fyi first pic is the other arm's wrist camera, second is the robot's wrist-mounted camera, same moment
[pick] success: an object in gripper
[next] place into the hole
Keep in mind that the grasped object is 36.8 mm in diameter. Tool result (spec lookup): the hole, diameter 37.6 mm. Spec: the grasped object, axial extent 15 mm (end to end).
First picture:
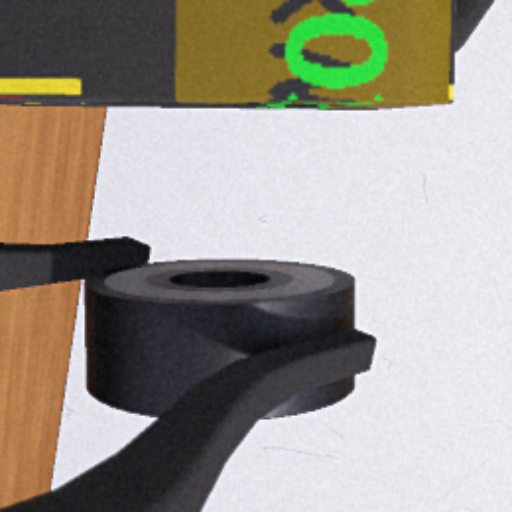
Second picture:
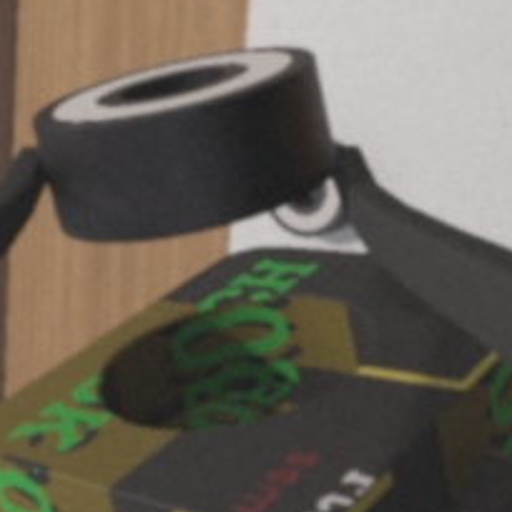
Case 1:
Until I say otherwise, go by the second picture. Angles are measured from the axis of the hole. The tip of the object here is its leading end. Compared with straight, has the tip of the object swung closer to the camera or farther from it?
closer
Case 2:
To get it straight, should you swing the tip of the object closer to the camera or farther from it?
farther
